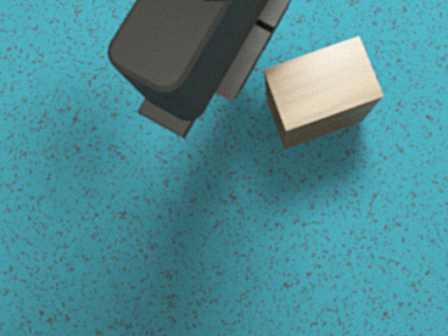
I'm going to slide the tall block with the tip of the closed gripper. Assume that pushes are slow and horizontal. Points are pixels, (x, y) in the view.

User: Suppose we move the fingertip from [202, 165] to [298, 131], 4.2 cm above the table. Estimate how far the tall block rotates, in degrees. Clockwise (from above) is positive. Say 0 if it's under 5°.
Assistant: -27
